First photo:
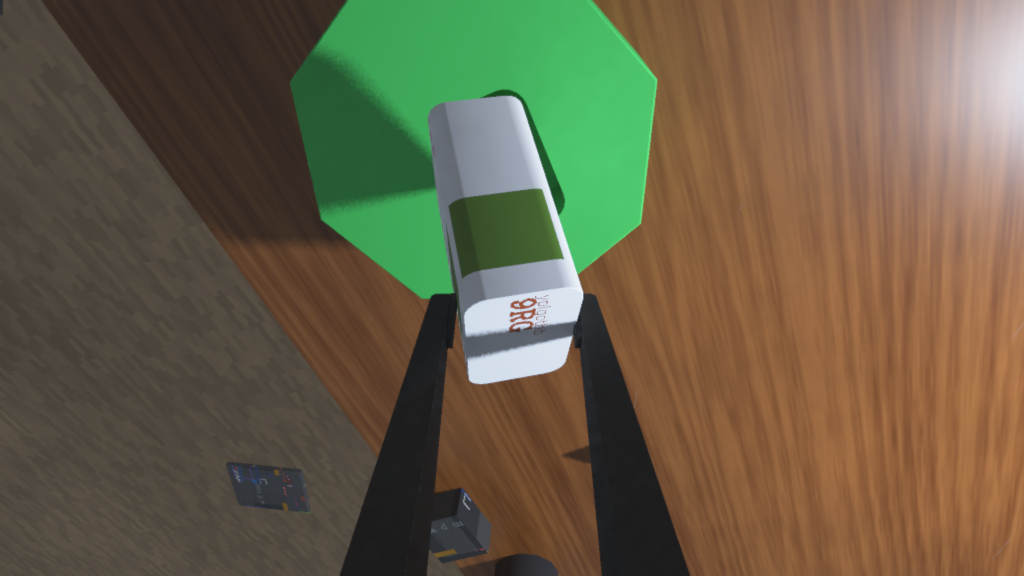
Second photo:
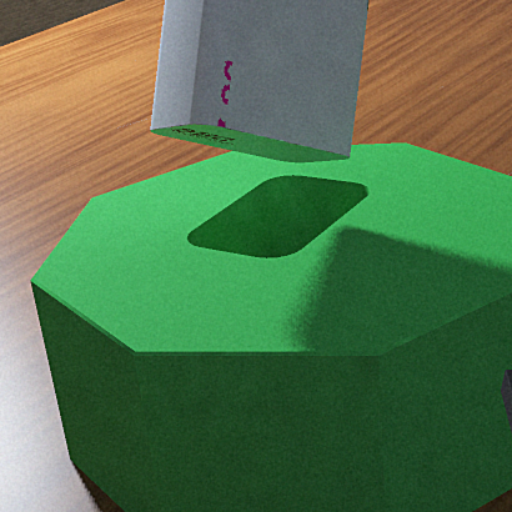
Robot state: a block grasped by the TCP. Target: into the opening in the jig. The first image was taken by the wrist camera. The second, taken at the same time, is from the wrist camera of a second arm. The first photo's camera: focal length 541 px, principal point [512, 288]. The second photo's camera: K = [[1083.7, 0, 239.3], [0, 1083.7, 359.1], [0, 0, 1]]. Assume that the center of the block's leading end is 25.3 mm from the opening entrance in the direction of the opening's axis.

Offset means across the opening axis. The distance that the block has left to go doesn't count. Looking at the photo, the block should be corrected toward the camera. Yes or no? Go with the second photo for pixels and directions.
No
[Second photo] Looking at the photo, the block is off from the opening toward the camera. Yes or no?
Yes
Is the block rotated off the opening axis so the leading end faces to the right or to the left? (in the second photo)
left
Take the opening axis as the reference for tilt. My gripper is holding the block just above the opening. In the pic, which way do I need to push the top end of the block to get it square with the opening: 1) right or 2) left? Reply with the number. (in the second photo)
2
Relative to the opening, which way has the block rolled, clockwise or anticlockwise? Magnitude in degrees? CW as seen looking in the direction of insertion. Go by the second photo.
24° clockwise
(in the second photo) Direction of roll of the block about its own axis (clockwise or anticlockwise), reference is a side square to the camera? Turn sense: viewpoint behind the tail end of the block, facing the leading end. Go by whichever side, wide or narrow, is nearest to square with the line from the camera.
anticlockwise
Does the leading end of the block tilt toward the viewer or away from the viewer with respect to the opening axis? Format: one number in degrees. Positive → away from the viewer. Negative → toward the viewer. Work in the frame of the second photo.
-28
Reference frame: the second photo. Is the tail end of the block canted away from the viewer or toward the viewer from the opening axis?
away
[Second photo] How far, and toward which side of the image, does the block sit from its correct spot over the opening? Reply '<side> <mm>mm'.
left 6.4mm
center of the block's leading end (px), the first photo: [476, 158]
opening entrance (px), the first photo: [503, 168]
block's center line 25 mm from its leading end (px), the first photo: [490, 214]
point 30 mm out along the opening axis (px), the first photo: [496, 197]
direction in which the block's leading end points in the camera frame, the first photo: [-0.20, -0.83, 0.52]
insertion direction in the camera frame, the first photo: [0.07, -0.53, 0.85]
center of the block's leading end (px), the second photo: [250, 145]
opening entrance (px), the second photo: [280, 213]
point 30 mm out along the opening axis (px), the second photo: [271, 111]
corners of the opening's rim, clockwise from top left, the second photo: [174, 242], [276, 172], [380, 185], [285, 262]
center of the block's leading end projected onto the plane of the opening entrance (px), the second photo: [259, 232]
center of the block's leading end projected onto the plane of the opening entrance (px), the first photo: [485, 137]
